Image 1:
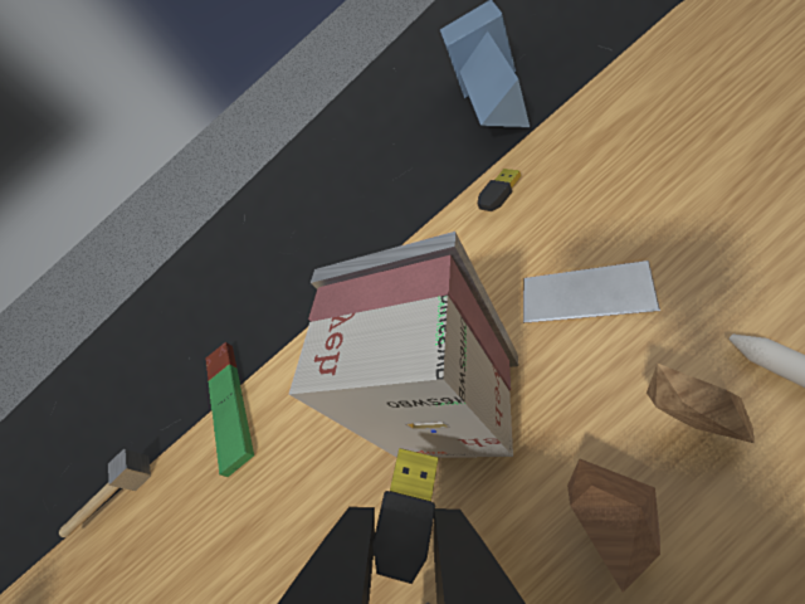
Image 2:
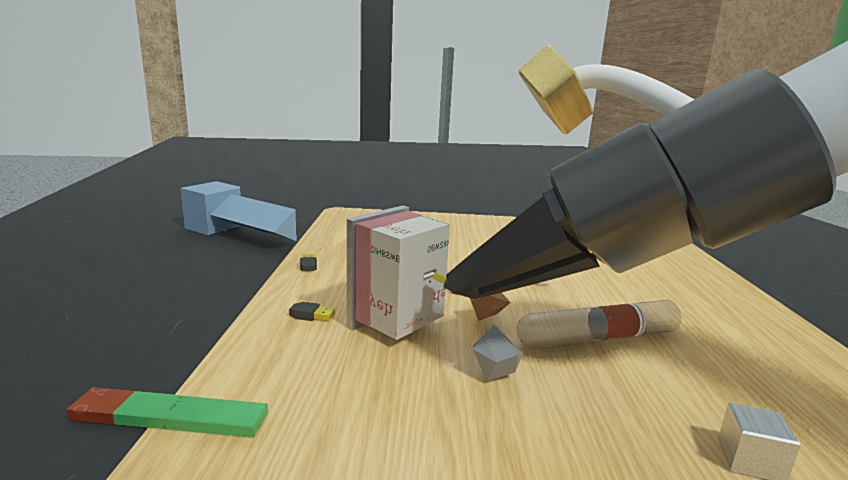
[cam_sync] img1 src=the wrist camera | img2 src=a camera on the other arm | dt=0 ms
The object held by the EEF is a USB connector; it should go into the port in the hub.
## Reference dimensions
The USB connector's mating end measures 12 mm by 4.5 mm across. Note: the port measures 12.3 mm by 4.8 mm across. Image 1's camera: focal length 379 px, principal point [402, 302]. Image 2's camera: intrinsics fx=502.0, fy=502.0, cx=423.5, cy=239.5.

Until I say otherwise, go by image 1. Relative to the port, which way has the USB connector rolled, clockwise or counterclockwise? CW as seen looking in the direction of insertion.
Clockwise
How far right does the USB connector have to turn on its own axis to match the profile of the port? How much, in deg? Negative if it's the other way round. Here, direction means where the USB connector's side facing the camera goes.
-26
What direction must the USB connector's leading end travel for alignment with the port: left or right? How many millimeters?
Right, 2.0 mm
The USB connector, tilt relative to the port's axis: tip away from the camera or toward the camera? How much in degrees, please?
Toward, 4°
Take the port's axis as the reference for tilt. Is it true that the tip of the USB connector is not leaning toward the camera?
No
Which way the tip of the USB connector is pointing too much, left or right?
It points too much to the right.
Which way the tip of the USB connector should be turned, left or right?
It should be turned to the left.
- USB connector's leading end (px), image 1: [418, 453]
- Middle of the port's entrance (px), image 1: [427, 425]
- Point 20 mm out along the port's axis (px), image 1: [422, 495]
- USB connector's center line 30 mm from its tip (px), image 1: [395, 573]
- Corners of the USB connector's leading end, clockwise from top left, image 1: [398, 447], [438, 457], [437, 459], [399, 450]
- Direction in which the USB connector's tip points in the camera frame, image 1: [0.22, -0.83, 0.51]
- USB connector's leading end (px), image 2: [438, 277]
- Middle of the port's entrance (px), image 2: [430, 274]
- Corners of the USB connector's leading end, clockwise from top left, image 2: [434, 272], [446, 276], [443, 282], [431, 278]
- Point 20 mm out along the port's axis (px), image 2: [453, 283]
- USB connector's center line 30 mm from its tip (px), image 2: [472, 293]
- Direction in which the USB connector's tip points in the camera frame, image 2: [-0.66, -0.28, 0.70]
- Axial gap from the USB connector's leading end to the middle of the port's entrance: 8.8 mm
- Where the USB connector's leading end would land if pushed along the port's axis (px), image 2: [428, 273]
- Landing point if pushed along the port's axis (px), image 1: [420, 424]
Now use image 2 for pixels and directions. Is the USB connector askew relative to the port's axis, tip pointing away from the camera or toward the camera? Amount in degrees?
Away, 6°
